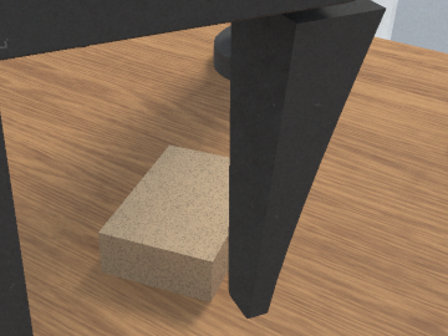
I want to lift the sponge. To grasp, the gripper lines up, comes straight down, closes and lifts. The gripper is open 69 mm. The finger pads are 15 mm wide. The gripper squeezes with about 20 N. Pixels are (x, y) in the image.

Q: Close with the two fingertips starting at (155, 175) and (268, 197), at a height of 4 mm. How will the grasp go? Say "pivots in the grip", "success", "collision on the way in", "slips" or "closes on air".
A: success
